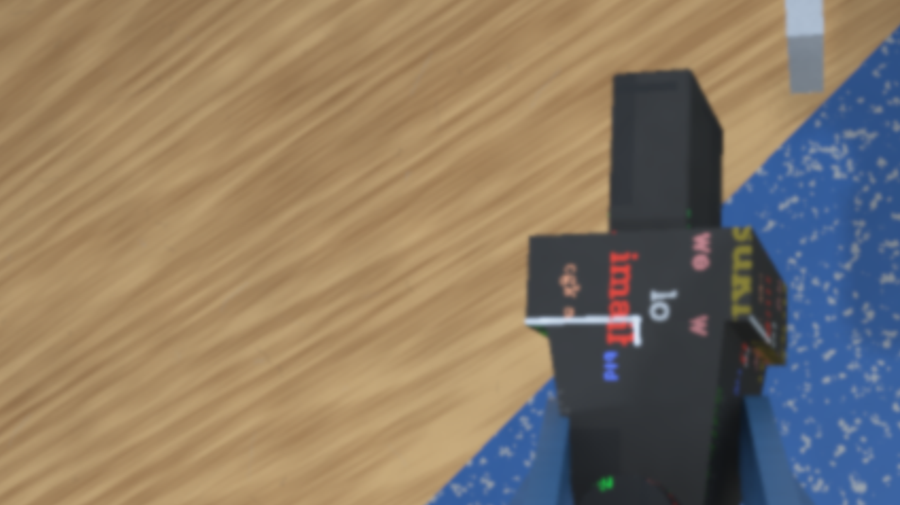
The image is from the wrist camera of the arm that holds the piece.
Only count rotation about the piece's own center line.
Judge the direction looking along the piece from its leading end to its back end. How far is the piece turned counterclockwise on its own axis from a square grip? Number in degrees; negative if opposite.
-13

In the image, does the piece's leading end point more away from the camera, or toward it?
Away
